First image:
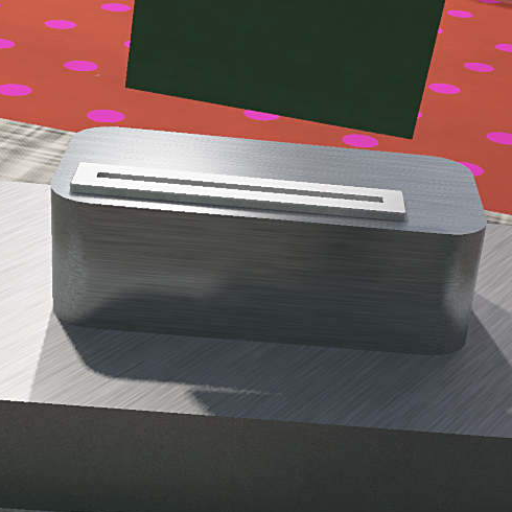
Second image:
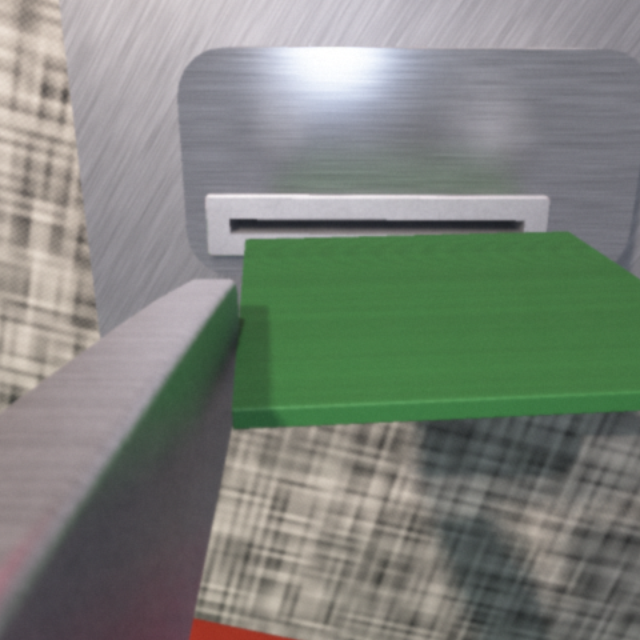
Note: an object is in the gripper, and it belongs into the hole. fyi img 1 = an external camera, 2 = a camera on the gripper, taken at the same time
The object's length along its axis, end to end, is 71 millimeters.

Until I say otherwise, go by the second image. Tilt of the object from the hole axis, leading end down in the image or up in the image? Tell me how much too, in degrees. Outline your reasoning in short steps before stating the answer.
Leading end at [409, 241]
50 mm back along its center line: [475, 336]
If it were straight, that would be at [443, 332]
The difference has a component of 4.8 px down in the image
At about 6.46 px/mm, that's 4.8 / 6.46 = 0.7 mm
Its rear end leans asin(0.7 / 50) = 1° that way, so its leading end points up in the image
Final answer: 1° up
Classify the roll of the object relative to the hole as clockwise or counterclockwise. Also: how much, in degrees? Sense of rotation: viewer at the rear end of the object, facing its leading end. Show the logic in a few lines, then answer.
Across its leading end, its midline runs from [246, 245] to [566, 237]
Matched to the hole, that would run from [246, 244] to [566, 238]
So it's rolled about 0°
Final answer: 0°
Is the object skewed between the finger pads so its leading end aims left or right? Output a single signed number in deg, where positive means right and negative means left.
-5
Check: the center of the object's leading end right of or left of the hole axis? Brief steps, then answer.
Leading end at [409, 241], hole at [377, 227]
Gap along the axis ≈ 18.6 mm
Pushed straight in, it lands at [401, 220]
Its miss has a component of 24.3 px right
Scale that way ≈ 4.3 px/mm
Offset = 24.3 / 4.3 = 5.7 mm
Final answer: right
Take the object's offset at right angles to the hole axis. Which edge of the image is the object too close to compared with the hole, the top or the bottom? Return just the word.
top
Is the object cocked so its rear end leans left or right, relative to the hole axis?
right
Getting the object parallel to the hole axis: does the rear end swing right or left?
left
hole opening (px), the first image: [241, 187]
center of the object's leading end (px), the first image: [270, 112]
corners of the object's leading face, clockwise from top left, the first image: [127, 84], [410, 135], [411, 140], [125, 88]
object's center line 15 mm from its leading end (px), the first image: [281, 50]
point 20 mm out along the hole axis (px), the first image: [246, 106]
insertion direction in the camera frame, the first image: [-0.10, 0.86, 0.51]
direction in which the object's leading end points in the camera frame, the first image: [-0.20, 0.84, 0.51]
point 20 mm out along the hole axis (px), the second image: [382, 250]
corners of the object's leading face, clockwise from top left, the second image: [246, 238], [566, 231], [565, 243], [246, 251]
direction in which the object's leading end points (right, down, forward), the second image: [-0.09, -0.38, 0.92]
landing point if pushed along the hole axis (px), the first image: [265, 186]
